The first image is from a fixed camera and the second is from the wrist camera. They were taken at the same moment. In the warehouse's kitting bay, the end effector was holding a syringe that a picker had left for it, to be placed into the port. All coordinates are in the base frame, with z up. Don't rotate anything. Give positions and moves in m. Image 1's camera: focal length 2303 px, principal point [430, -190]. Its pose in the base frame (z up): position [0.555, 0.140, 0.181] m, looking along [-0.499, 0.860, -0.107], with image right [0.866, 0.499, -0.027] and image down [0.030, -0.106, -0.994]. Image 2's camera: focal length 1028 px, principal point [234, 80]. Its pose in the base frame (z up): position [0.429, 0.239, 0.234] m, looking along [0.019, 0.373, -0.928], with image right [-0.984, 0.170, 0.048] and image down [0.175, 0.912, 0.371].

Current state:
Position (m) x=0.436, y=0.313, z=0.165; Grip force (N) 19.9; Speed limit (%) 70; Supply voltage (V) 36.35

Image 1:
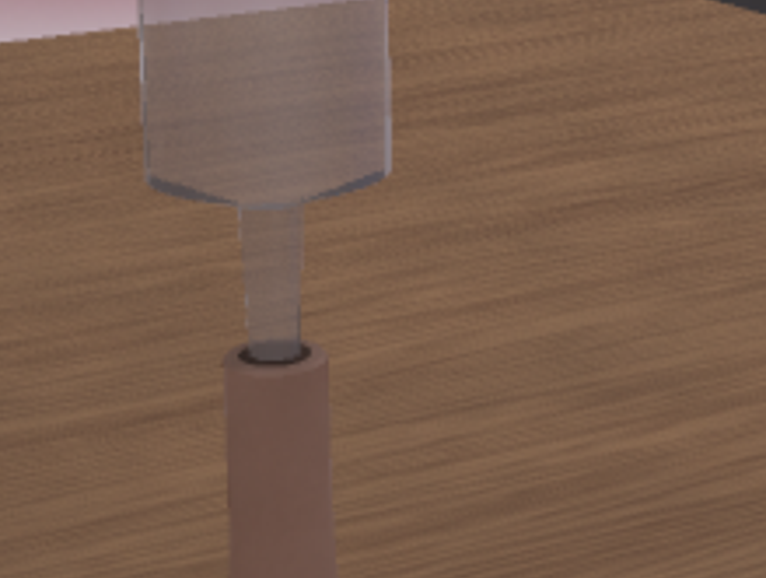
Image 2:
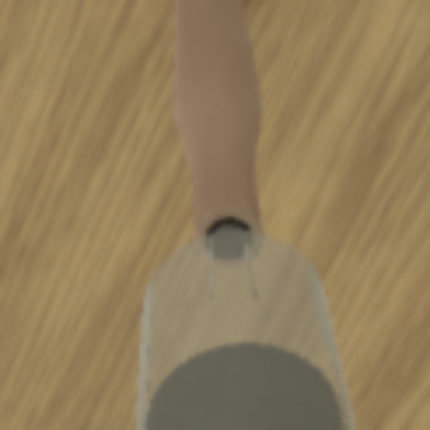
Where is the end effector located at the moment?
x=0.436, y=0.313, z=0.165
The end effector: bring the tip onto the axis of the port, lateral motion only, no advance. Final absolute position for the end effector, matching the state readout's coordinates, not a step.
x=0.436, y=0.313, z=0.165
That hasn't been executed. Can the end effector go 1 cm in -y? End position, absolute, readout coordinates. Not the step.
x=0.436, y=0.303, z=0.165
